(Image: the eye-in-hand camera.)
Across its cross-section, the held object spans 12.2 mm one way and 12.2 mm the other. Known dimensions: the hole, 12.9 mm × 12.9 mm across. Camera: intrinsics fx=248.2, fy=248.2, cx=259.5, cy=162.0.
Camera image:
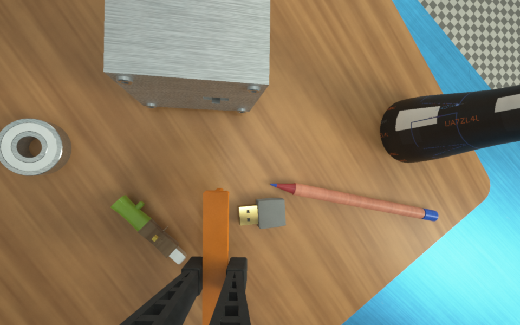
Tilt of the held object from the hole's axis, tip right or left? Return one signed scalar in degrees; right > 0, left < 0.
0

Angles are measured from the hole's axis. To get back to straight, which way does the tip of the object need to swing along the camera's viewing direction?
Away from the camera

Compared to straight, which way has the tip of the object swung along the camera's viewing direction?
Toward the camera

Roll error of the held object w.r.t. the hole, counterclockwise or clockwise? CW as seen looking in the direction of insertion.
counterclockwise

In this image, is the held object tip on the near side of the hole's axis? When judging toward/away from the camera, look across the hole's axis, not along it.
yes
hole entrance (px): (216, 100)
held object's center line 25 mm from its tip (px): (217, 237)
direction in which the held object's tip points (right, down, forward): [0.02, -1.00, -0.06]
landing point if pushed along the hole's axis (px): (219, 99)
